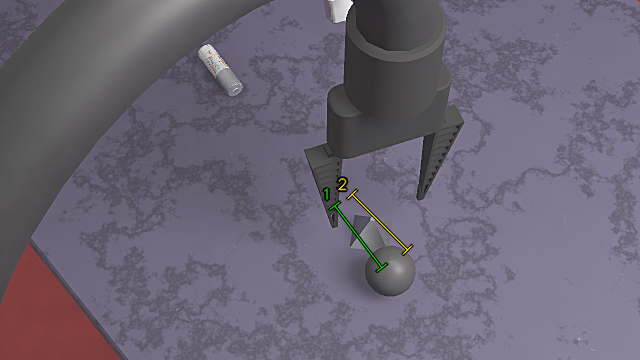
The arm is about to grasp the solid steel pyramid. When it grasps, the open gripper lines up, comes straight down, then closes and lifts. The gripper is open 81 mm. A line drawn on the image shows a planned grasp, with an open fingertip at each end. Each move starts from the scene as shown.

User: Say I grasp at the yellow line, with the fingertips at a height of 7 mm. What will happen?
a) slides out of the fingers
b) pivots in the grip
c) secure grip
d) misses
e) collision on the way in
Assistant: a

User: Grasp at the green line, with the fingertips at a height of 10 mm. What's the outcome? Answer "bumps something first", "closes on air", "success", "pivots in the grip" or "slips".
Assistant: bumps something first

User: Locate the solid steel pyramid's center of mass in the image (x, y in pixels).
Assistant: [371, 229]
